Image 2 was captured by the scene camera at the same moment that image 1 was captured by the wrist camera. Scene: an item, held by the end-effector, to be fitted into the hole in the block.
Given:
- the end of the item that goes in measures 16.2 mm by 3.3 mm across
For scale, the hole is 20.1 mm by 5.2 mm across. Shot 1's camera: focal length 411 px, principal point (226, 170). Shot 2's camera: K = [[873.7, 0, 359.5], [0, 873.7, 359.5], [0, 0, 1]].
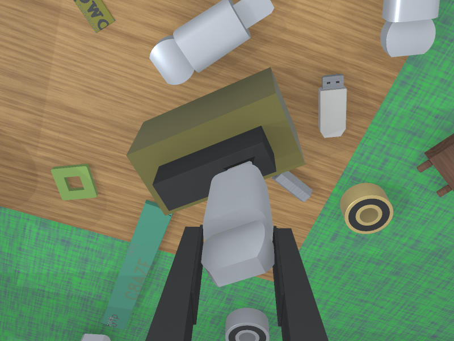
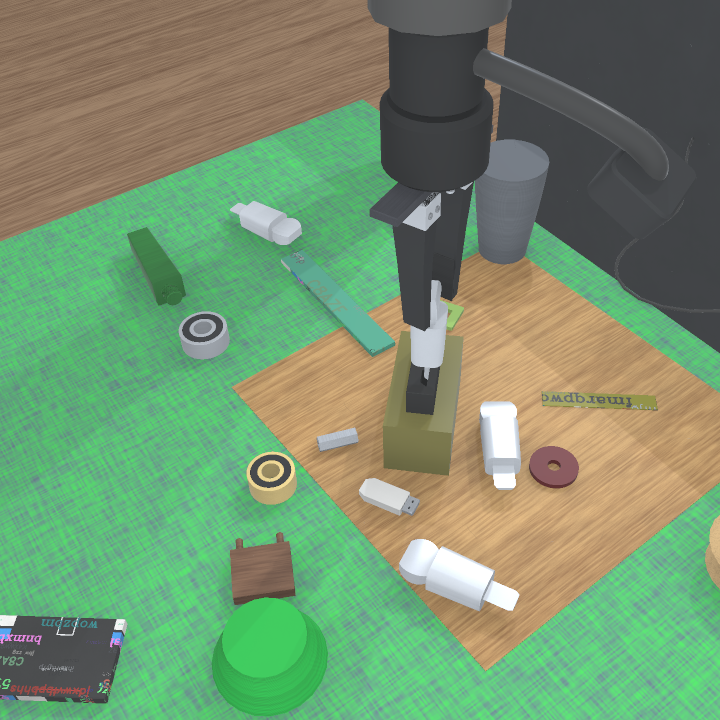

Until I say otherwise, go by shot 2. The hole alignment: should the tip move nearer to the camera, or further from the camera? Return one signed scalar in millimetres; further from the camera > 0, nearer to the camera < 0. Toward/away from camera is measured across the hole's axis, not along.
0.5

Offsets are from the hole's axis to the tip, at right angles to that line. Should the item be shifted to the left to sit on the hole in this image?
Yes

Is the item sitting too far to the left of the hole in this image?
No

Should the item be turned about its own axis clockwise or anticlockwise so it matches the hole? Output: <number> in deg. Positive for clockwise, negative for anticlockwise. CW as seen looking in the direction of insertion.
0

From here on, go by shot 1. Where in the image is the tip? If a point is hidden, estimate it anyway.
(239, 166)

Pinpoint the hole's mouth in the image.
(240, 166)

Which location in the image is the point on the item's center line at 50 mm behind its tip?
(238, 220)

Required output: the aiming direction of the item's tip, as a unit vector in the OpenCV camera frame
[0.04, -0.50, 0.86]

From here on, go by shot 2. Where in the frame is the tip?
(427, 373)

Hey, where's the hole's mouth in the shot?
(424, 376)

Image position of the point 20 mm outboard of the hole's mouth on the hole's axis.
(425, 358)

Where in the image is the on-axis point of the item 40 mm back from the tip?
(428, 335)

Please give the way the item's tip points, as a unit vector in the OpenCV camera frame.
[0.03, 0.69, 0.72]

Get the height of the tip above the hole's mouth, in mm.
3.9 mm

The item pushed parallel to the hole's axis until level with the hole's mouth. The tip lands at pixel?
(426, 377)

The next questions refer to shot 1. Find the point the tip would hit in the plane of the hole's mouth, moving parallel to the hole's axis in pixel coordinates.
(239, 163)
